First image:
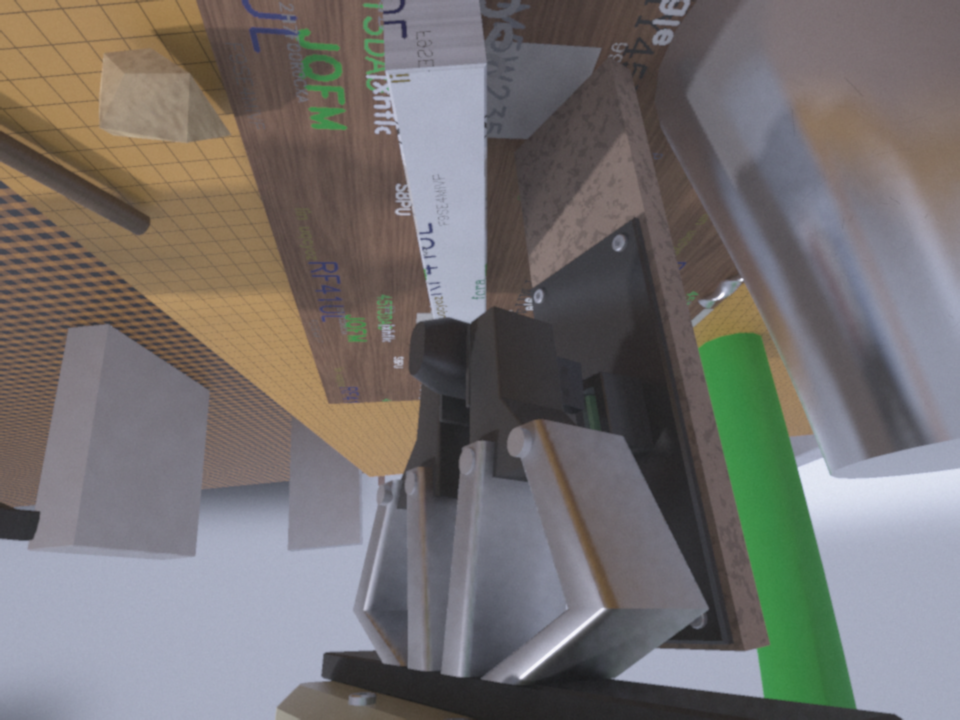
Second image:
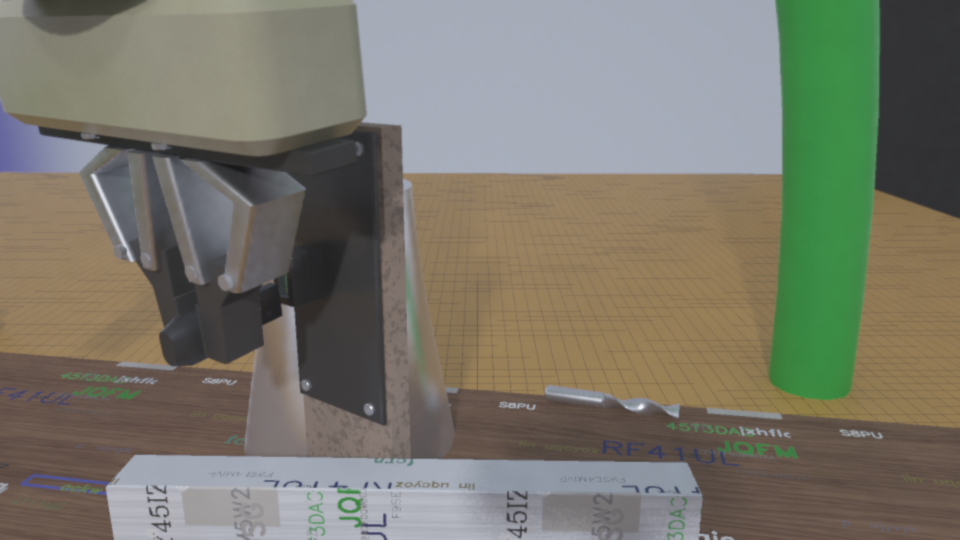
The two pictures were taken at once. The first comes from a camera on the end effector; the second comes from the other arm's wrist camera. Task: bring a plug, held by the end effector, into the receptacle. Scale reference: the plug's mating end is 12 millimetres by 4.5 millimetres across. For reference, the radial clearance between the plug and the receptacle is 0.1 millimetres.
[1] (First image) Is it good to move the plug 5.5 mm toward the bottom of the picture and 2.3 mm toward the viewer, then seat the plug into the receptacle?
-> Not yet. Tilt the plug's back end 4° toward the bottom of the picture and 4° toward the viewer, pivoting on its tip. Then make that move, and slide it straight in.

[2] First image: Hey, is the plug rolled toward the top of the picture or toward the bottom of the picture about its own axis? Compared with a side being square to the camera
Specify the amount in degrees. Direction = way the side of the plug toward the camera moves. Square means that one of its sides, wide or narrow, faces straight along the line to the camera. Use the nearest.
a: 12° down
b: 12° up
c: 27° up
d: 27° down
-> c
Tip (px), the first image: (577, 388)
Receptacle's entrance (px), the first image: (590, 413)
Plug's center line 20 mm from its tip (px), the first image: (509, 371)
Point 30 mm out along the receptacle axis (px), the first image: (488, 401)
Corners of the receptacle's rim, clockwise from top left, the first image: (579, 392), (593, 386), (601, 436), (587, 441)
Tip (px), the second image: (276, 298)
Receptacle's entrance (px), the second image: (282, 280)
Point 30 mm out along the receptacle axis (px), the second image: (207, 302)
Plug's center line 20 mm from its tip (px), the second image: (229, 320)
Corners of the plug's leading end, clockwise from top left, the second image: (269, 281), (278, 284), (283, 315), (274, 313)
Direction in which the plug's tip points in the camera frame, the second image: [0.56, -0.32, 0.76]
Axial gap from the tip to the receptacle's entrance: 3.2 mm
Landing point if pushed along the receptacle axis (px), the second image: (283, 296)
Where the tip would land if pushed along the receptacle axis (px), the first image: (586, 390)
